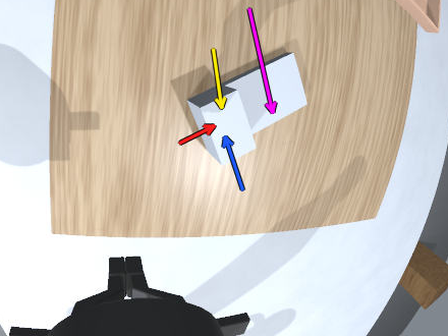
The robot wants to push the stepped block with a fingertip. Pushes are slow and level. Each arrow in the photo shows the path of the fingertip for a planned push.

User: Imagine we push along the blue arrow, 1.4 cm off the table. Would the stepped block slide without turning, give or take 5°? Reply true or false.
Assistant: false
